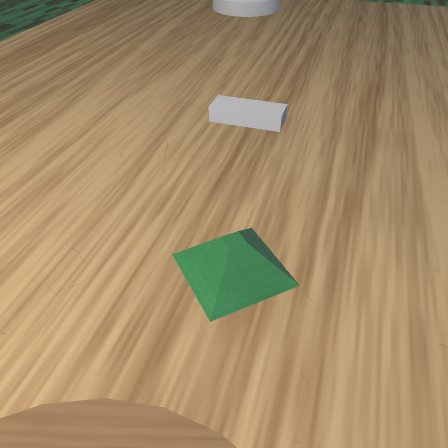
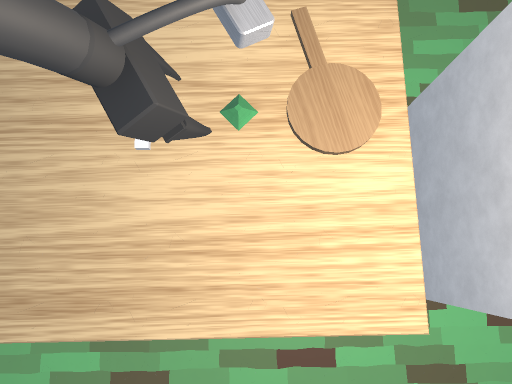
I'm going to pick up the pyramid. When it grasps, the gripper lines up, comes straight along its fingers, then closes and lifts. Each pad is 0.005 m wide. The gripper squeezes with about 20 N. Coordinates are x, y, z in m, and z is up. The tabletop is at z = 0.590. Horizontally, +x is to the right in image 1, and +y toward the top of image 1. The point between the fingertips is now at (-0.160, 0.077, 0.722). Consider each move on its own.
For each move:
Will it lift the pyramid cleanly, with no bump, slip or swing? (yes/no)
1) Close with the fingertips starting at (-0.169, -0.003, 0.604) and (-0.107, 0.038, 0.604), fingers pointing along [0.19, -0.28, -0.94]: no
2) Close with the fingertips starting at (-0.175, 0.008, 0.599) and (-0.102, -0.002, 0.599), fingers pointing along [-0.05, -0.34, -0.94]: no
